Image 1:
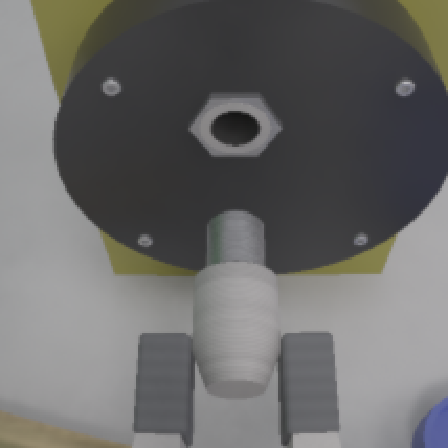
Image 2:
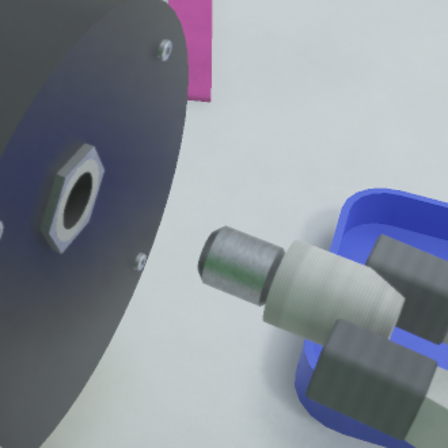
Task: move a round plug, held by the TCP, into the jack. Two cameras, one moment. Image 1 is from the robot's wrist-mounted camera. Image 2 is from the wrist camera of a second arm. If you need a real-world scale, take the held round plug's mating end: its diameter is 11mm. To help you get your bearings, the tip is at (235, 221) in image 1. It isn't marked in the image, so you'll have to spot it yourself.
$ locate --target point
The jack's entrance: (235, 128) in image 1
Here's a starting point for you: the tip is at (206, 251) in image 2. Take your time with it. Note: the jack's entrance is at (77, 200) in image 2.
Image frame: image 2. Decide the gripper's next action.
It's lined up and straight, so guide it straight in.
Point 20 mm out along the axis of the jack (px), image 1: (235, 198)
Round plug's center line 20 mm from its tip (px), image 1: (236, 312)
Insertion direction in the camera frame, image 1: [0.00, -0.80, 0.60]
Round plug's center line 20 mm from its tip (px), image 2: (312, 293)
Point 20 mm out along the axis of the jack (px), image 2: (176, 239)
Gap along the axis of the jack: 26 mm
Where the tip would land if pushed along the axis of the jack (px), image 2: (77, 200)
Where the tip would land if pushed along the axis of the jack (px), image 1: (235, 128)
